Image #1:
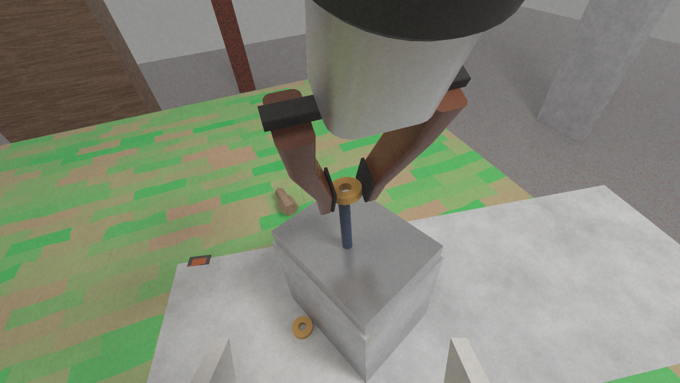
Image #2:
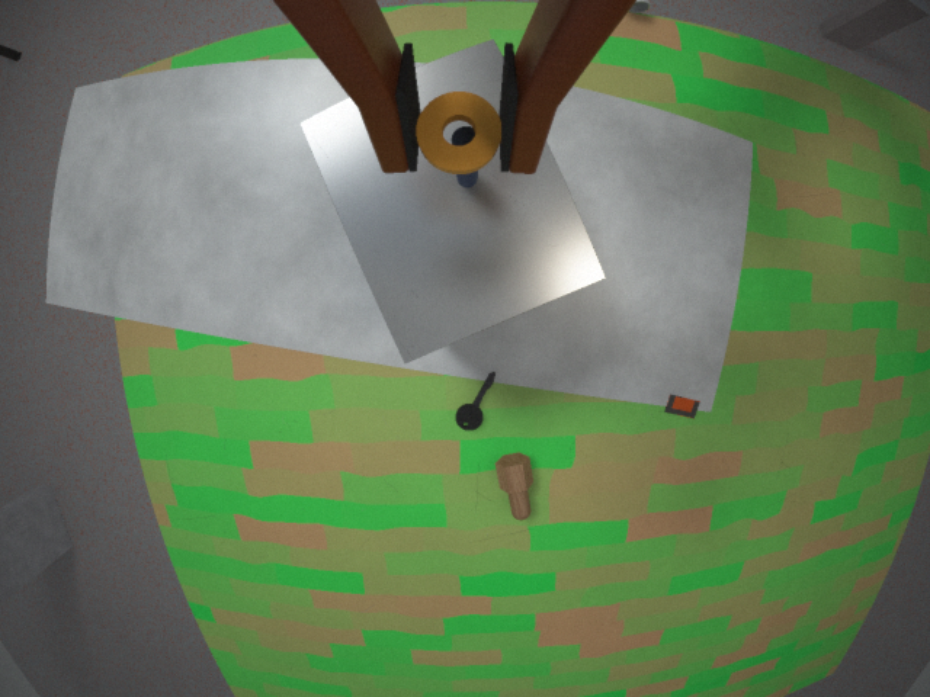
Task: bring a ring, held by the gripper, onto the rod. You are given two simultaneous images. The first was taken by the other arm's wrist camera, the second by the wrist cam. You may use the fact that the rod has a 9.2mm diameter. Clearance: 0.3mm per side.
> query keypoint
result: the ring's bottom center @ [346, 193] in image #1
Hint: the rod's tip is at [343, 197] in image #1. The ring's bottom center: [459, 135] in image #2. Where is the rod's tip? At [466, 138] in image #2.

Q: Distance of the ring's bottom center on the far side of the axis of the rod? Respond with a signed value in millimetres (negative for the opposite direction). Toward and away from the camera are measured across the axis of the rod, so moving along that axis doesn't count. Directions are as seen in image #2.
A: 0.2
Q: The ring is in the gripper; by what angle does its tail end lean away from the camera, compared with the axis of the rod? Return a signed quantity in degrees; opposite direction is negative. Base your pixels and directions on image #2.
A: -2
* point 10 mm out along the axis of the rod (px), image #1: [342, 188]
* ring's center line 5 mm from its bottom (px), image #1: [345, 188]
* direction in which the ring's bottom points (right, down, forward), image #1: [0.10, 0.74, 0.66]
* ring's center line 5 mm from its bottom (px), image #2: [459, 131]
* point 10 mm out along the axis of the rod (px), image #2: [466, 129]
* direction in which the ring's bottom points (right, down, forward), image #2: [-0.01, -0.21, 0.98]
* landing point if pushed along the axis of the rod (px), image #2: [459, 138]
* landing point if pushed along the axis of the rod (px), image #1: [346, 197]
